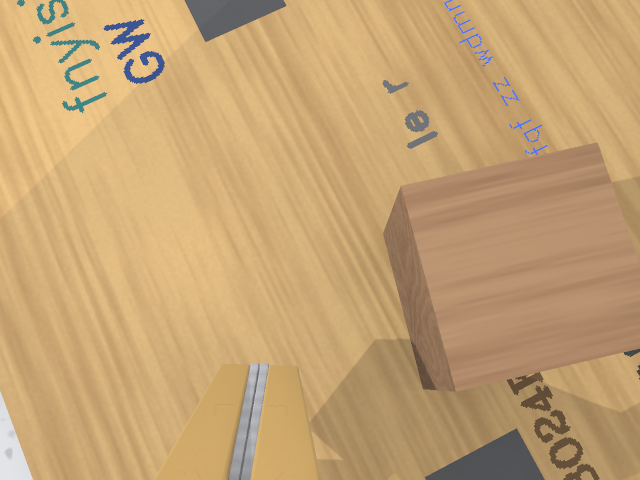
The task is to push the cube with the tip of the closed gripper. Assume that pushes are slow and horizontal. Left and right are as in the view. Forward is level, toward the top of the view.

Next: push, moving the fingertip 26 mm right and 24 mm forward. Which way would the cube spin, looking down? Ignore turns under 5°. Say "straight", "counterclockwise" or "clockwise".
clockwise
